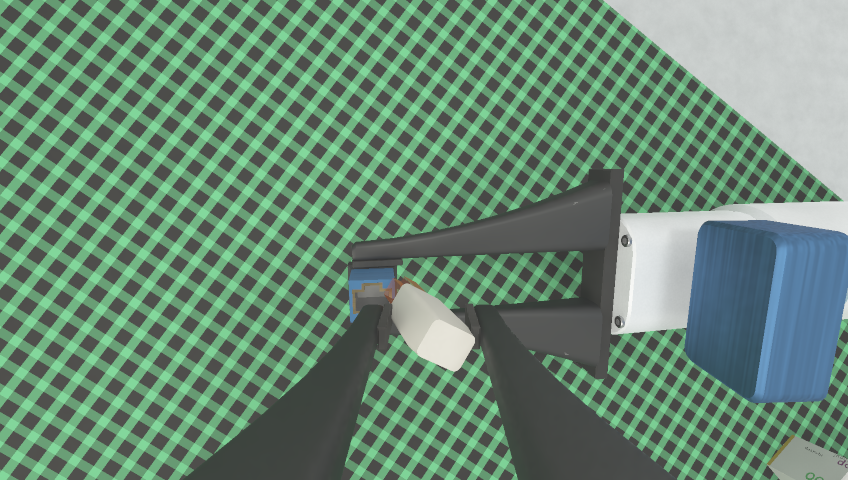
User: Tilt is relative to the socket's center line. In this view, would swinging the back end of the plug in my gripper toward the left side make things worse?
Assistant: No
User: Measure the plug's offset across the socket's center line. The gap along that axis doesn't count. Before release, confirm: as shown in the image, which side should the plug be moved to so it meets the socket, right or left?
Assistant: Left
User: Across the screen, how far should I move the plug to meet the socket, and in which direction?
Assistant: 11 mm to the left
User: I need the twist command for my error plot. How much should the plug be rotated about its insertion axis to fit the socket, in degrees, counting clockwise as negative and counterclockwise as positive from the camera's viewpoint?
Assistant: 32°
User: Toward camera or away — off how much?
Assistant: 3 mm toward the camera.
